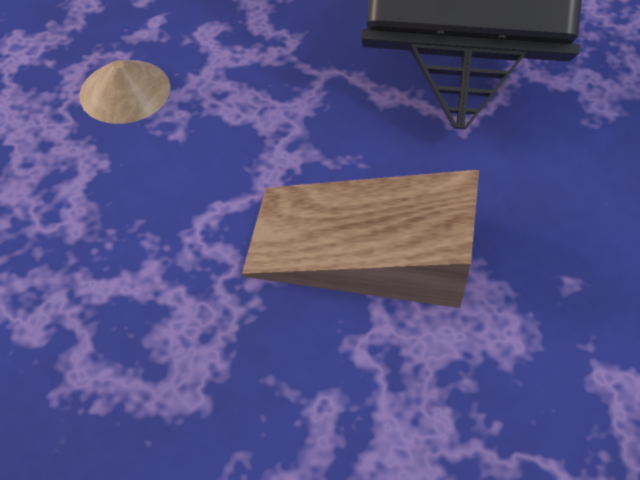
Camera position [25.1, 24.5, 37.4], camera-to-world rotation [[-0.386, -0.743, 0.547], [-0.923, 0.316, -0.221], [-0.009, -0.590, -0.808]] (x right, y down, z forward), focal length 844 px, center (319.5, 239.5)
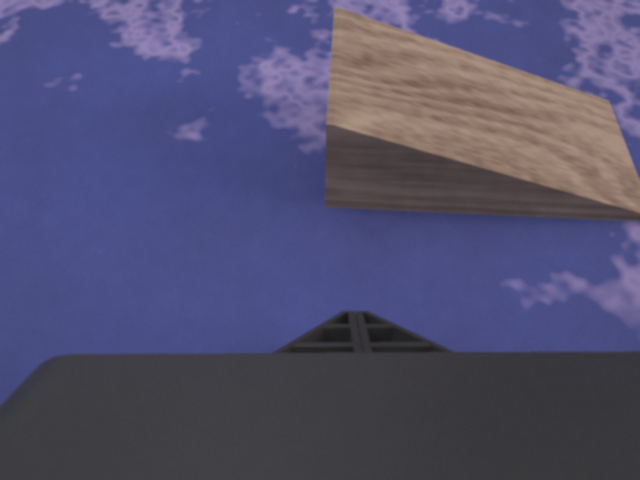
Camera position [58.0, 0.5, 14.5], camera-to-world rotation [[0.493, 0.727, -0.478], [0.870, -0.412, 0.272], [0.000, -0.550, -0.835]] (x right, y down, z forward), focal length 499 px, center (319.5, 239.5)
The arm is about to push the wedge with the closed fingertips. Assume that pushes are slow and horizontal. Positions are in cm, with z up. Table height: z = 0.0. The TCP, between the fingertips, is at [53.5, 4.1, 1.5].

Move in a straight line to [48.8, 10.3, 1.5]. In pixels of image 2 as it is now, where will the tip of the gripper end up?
[431, 140]

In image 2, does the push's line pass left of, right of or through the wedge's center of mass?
Through it

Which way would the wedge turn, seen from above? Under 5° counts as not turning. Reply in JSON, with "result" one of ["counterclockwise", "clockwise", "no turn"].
{"result": "no turn"}
